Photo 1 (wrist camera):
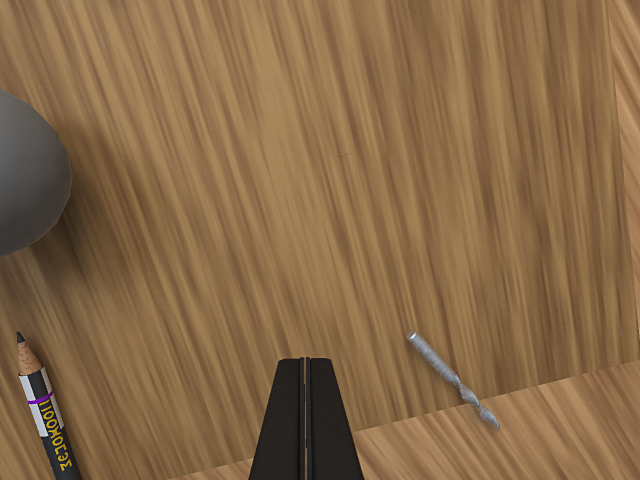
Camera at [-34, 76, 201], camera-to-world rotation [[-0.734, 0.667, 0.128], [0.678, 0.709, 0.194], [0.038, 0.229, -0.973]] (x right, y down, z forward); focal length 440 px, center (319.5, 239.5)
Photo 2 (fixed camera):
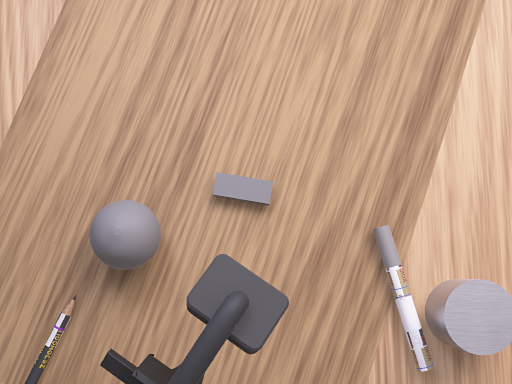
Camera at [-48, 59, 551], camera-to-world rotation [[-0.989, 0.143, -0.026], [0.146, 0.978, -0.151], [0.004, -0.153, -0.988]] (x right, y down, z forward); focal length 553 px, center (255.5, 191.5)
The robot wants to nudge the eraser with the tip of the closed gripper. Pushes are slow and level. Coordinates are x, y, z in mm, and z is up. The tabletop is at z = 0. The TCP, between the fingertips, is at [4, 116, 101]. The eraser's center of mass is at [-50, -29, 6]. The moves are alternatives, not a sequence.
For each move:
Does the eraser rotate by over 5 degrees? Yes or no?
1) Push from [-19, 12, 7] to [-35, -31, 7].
Yes
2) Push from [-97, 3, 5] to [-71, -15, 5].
No
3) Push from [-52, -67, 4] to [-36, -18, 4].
Yes
